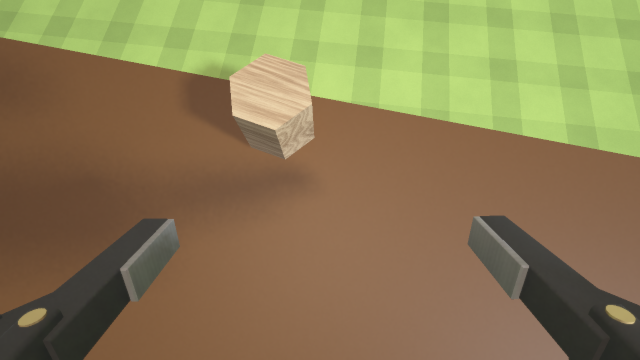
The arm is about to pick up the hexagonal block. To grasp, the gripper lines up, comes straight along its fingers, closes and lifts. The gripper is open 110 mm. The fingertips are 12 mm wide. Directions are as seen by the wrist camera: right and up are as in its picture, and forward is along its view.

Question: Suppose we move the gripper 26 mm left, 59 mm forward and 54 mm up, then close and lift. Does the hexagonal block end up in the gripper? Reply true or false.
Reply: true
